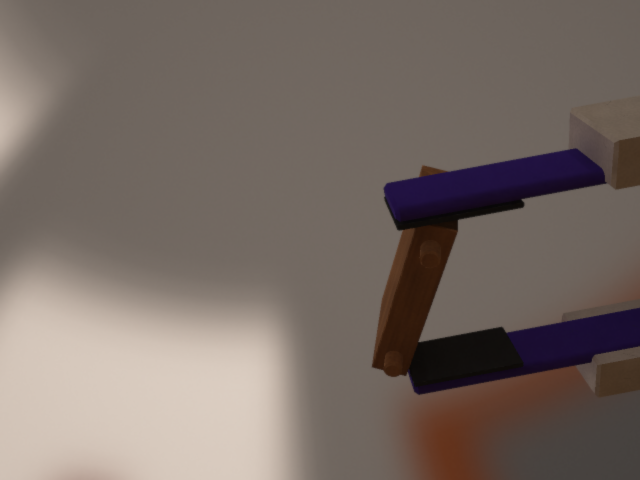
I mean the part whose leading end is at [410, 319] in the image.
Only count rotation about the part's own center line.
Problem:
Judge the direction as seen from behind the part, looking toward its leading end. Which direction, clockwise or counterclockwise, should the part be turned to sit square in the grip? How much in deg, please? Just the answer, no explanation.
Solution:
20° clockwise
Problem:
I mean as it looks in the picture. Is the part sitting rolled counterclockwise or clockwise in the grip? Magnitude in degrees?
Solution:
20° clockwise
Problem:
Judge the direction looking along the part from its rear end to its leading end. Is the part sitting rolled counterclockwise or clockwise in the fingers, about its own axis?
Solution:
counterclockwise
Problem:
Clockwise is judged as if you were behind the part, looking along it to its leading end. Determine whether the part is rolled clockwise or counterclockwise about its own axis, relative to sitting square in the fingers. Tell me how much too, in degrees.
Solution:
20° counterclockwise
